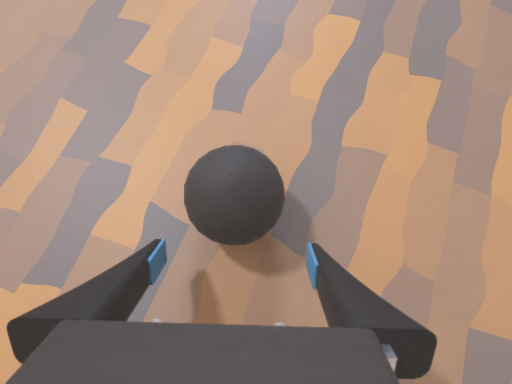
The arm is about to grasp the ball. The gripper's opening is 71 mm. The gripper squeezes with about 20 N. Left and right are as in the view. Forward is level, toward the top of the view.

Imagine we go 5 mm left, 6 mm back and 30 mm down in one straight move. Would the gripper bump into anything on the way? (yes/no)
yes
